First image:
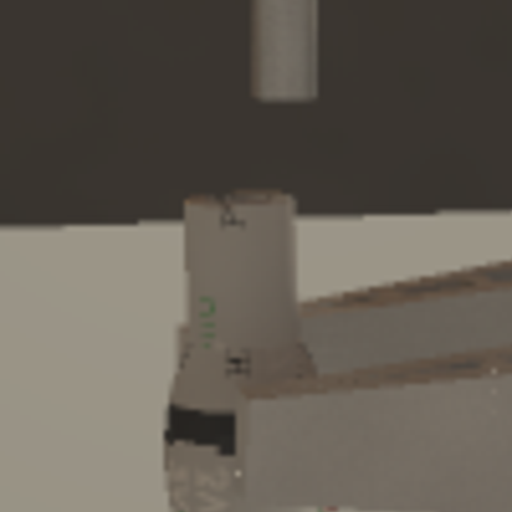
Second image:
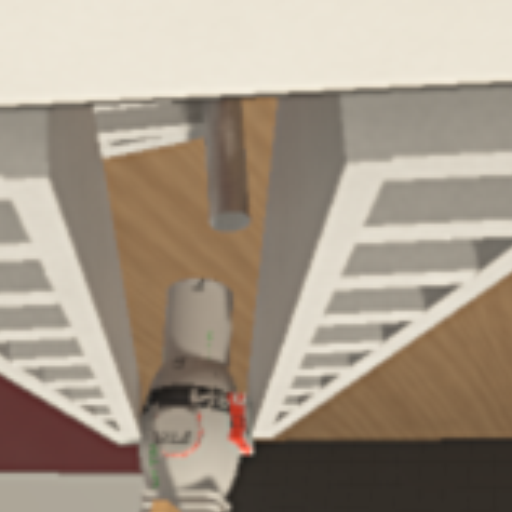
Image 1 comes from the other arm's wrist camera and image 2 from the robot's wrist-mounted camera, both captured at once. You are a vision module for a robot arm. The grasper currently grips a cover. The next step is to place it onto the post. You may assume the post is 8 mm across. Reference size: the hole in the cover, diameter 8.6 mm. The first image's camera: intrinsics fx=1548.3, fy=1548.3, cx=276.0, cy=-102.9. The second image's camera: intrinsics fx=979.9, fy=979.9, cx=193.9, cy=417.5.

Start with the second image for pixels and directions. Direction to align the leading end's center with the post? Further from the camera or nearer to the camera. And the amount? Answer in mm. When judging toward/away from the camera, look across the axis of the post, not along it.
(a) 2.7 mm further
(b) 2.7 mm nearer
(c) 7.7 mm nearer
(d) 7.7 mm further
c
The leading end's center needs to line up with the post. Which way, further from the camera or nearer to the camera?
nearer
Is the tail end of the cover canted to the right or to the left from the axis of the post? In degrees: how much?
left, 6.6 deg
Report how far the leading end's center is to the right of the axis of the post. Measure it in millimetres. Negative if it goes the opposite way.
-6.7
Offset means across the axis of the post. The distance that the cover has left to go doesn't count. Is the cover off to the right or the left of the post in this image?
The left
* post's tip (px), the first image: (285,96)
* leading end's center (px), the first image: (239,197)
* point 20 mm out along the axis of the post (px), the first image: (285,258)
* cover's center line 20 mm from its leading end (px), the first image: (245,371)
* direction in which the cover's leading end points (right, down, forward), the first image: [-0.04, -0.99, 0.10]
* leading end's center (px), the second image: (200,292)
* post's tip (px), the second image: (230,222)
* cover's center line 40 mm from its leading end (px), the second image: (186,489)
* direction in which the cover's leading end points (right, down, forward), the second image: [0.07, -0.95, 0.30]
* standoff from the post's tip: 10.8 mm
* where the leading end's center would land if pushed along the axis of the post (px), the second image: (197,242)
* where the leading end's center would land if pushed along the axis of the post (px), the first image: (239,106)
